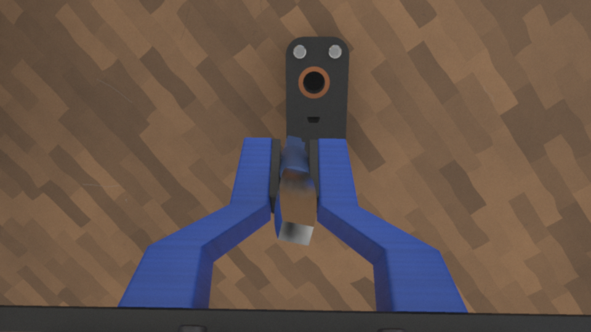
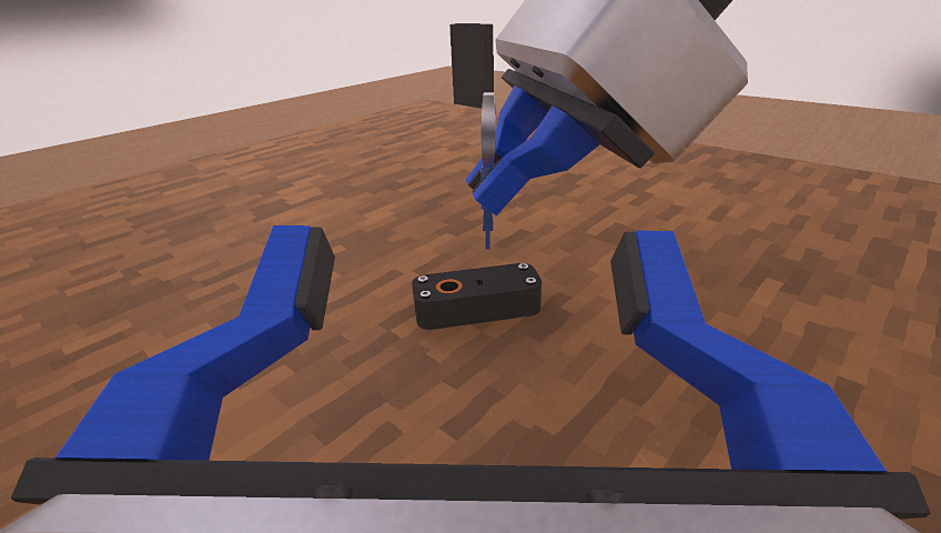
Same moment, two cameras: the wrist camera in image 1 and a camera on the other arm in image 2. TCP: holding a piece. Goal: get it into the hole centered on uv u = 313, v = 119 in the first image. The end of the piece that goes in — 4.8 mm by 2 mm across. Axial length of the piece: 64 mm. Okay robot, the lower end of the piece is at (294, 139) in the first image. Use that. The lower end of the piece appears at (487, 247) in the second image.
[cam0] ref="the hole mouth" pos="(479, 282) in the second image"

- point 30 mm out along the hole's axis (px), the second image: (477, 225)
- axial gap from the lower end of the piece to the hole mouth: 22 mm
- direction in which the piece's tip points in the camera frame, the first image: [0.00, -0.34, 0.94]
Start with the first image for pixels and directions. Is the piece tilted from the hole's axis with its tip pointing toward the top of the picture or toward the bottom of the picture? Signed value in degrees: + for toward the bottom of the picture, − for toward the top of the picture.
-2
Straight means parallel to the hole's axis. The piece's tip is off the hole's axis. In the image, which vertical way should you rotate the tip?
Down
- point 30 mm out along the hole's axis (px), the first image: (313, 136)
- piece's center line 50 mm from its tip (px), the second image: (488, 132)
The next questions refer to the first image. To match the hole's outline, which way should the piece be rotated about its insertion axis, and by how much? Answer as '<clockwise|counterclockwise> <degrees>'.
counterclockwise 13
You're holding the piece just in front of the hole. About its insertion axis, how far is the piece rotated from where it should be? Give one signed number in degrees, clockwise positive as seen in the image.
+13°
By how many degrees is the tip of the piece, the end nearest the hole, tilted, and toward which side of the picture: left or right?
3° to the left
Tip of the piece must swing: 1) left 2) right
2
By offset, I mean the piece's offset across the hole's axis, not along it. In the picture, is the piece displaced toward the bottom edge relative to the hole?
Yes
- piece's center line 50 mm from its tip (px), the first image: (295, 199)
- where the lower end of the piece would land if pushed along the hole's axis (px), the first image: (297, 127)
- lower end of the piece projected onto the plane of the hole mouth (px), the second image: (488, 289)
